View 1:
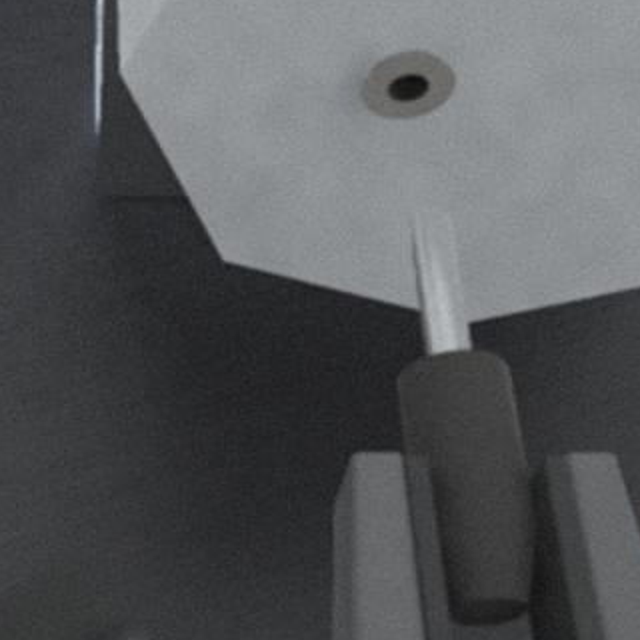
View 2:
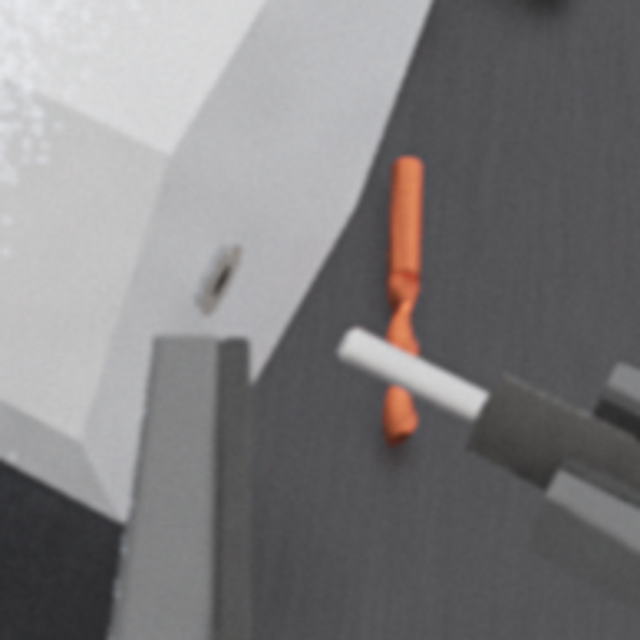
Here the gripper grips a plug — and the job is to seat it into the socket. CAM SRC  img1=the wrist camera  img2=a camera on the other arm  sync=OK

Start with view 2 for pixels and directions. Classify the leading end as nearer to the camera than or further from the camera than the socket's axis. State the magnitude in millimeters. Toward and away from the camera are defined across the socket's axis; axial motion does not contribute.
0.0 mm

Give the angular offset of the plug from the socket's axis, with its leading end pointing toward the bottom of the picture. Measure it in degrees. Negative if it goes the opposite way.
0
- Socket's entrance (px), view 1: x=408, y=87
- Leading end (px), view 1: x=428, y=216
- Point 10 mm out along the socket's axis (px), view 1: x=420, y=165
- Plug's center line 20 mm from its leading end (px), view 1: x=455, y=397
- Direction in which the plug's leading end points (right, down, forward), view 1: [0.00, -0.86, 0.51]
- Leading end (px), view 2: x=344, y=342
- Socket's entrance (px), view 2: x=221, y=280
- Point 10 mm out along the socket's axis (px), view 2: x=296, y=318
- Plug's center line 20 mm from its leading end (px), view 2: x=501, y=420
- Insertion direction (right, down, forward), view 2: [-0.87, -0.43, 0.24]
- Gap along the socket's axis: 16.2 mm
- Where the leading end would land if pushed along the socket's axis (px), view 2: x=221, y=281
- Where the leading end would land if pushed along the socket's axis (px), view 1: x=408, y=88
